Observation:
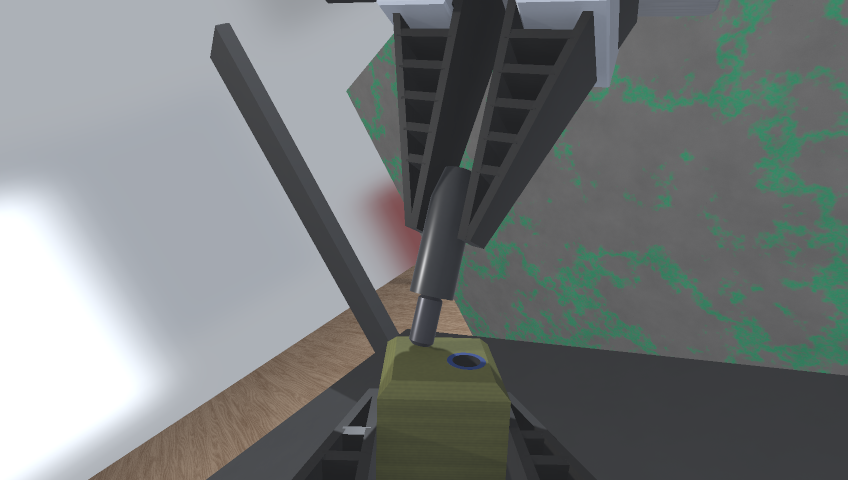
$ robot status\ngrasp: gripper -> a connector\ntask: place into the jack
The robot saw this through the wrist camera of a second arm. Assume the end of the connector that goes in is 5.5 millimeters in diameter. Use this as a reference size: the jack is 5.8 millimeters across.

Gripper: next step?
Tilt the connector's rear end 10° to the left and 13° nearer to the camera, pivoting on its leading end. Shift the connector 9.9 mm to the right and 5.5 mm nearer to the camera. Then push it straight in.
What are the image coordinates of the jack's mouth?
(466, 360)
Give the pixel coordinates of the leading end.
(420, 344)
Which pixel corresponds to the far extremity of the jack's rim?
(465, 355)
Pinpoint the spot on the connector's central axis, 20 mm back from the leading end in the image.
(440, 255)
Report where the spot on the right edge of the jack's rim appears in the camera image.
(480, 361)
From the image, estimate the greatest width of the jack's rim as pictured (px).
28 px
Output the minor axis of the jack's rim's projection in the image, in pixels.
12 px
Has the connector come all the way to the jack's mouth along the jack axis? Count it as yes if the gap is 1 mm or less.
yes
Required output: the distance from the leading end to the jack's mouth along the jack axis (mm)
0.6 mm
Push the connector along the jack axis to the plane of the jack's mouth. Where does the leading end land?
(420, 347)
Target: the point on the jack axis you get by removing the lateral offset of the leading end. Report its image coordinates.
(466, 357)
